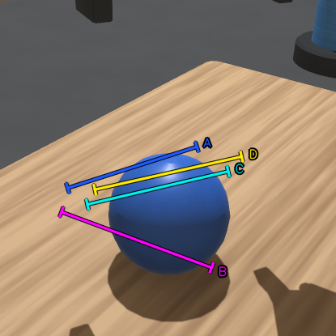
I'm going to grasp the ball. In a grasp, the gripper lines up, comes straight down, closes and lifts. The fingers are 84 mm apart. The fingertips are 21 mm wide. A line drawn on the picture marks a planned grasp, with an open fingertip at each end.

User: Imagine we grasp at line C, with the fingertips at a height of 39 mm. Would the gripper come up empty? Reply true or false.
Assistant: false
